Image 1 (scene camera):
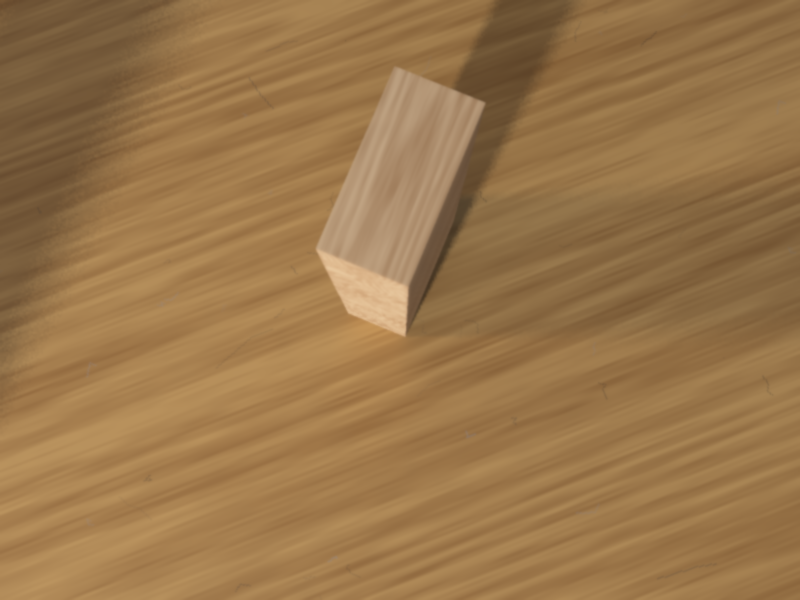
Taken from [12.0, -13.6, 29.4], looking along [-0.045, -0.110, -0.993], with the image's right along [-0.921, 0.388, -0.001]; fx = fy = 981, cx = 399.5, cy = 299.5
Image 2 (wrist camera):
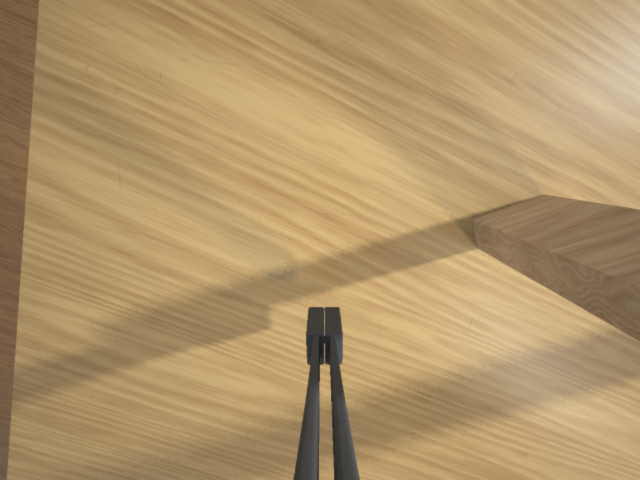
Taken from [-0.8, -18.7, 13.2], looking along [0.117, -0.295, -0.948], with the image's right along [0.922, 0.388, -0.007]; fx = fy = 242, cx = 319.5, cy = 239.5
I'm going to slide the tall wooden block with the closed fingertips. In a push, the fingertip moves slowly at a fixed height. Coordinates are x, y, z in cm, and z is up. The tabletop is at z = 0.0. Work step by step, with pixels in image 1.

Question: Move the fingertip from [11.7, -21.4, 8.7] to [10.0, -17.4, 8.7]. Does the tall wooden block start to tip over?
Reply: Center of mass: [401, 231]
Path: [273, 79] to [414, 216]
The push is 8.7 cm up, and the edge of the base is 1.1 cm past the center of mass.
Tipping takes table friction over about 0.1, and most tables have more.
Answer: Yes.
